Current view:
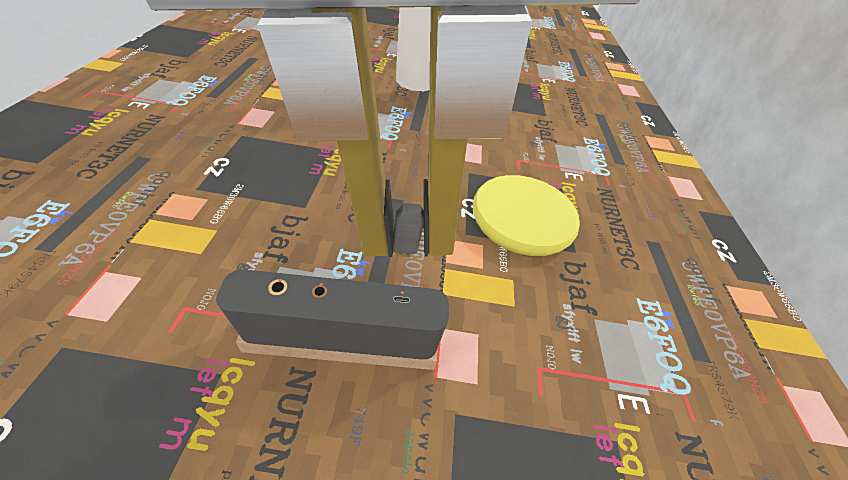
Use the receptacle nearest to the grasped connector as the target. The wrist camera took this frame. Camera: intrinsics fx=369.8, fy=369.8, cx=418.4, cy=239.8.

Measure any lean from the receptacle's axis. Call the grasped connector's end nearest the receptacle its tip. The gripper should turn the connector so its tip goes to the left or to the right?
So the tip goes to the right.
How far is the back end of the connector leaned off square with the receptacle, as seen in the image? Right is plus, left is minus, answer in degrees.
2°
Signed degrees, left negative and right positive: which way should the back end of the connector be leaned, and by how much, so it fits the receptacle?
-2°
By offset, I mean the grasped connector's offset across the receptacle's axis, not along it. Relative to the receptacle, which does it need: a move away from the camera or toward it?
toward
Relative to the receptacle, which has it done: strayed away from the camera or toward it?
away
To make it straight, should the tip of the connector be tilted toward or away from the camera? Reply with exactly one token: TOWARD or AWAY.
TOWARD
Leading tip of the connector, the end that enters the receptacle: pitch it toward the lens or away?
Toward the lens
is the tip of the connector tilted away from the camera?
yes
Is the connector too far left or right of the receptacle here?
left
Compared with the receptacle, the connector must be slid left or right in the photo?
Right
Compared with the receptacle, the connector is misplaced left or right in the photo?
Left
